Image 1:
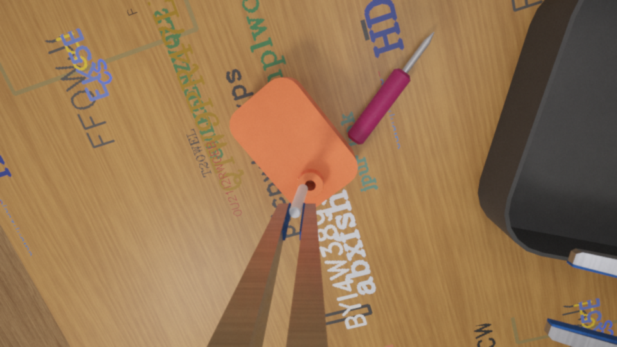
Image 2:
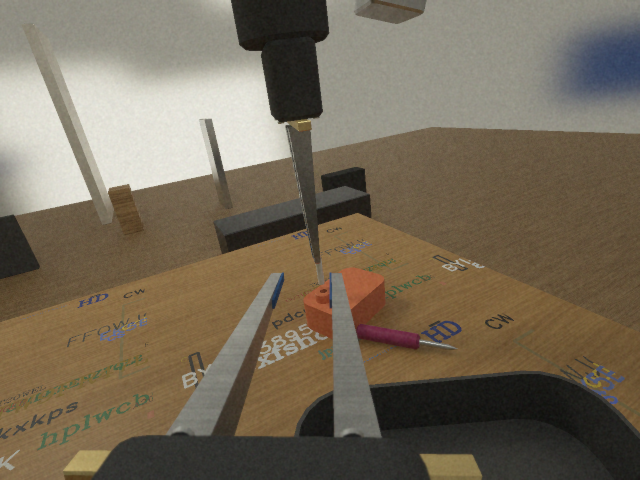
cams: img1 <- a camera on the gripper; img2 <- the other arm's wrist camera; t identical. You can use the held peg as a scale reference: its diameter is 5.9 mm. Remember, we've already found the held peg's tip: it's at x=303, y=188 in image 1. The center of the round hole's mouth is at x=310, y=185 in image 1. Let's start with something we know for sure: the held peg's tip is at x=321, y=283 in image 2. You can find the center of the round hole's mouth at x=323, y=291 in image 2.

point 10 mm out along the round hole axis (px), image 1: x=309, y=190
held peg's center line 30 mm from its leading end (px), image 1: x=296, y=207
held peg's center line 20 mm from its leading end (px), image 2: x=318, y=264
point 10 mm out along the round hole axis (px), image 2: x=322, y=281
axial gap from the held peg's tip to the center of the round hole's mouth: 5.6 mm
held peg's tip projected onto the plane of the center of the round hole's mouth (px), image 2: x=322, y=288
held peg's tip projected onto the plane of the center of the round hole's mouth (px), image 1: x=303, y=185
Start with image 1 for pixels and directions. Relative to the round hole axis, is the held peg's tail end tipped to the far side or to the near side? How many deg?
0 degrees
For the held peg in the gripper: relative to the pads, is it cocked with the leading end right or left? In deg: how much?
right, 4 degrees
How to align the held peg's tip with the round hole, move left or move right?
right
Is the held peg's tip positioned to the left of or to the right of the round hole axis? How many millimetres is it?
left, 4.0 mm
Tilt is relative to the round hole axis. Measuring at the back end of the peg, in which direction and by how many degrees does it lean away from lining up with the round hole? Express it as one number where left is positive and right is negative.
+3°
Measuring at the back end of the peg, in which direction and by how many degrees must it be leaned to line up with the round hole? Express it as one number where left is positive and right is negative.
-3°
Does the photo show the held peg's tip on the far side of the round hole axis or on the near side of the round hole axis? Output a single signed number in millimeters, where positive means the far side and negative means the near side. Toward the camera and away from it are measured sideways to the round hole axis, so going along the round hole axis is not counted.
0.9
